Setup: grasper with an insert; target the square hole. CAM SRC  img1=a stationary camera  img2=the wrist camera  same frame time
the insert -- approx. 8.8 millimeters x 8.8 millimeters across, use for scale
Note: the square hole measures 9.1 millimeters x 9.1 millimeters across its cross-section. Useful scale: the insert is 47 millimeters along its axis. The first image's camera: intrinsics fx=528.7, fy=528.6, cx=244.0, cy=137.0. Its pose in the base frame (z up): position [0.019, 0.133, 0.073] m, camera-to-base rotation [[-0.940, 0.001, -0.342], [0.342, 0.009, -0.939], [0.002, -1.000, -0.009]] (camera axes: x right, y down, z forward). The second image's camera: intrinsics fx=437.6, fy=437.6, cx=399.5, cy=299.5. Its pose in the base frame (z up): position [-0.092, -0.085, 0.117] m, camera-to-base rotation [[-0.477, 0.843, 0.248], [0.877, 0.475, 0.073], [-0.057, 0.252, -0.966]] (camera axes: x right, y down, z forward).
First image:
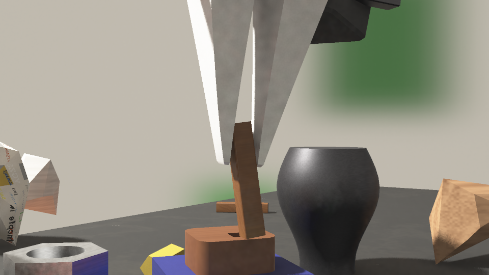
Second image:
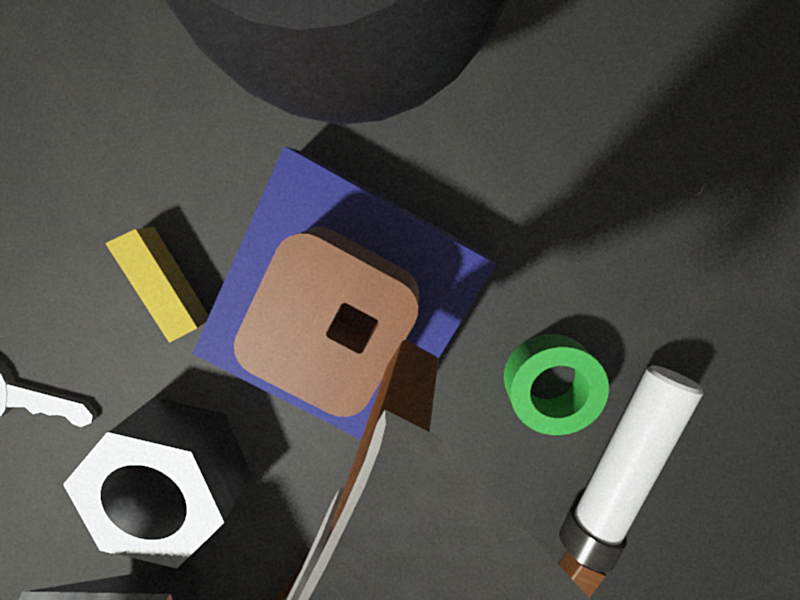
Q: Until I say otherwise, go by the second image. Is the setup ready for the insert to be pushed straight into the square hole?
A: No. Tilt the insert's tail end 3° right and 7° toward the camera, pivoting on its leading end. Move the insert 14 mm left and 3 mm toward the camera. Then slide it straight in.
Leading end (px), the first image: (252, 235)
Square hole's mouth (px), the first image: (240, 234)
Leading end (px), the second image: (411, 364)
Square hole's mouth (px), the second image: (352, 328)
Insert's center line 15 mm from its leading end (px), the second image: (402, 403)
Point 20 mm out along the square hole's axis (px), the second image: (333, 365)
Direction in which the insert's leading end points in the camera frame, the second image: [0.14, -0.35, 0.93]
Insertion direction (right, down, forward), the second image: [0.06, -0.25, 0.97]
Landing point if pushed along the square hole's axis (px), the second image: (412, 359)
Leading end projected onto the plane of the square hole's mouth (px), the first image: (252, 241)

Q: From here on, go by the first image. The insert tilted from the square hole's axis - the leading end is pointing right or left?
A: Right

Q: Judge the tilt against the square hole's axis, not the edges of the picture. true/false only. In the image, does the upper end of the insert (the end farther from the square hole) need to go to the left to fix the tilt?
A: false
